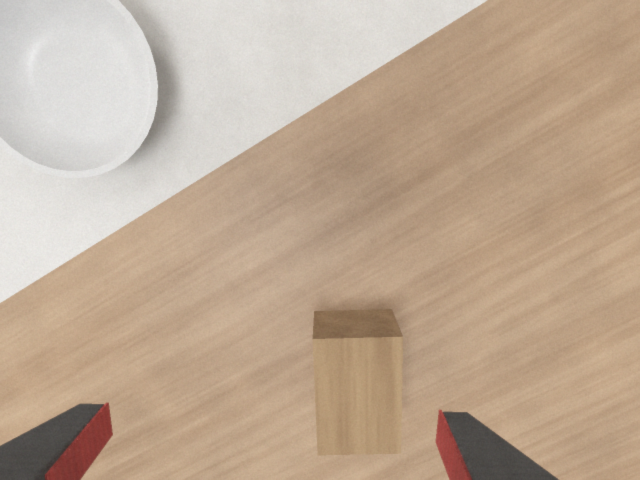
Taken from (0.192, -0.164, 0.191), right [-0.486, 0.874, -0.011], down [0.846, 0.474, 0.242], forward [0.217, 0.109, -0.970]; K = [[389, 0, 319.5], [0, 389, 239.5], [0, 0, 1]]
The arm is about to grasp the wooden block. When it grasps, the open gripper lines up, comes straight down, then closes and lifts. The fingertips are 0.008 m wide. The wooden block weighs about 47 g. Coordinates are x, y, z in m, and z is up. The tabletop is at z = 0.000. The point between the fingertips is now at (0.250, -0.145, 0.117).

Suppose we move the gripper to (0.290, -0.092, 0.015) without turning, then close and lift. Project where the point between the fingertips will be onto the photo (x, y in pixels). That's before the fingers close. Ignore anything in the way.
(354, 385)

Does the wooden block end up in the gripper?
Yes
